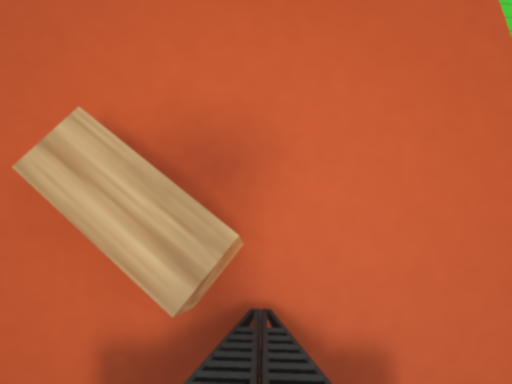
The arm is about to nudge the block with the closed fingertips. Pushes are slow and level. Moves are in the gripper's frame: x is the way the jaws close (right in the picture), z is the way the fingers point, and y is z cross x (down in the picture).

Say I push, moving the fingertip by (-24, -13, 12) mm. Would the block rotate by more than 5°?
No

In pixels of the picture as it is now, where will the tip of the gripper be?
(210, 269)
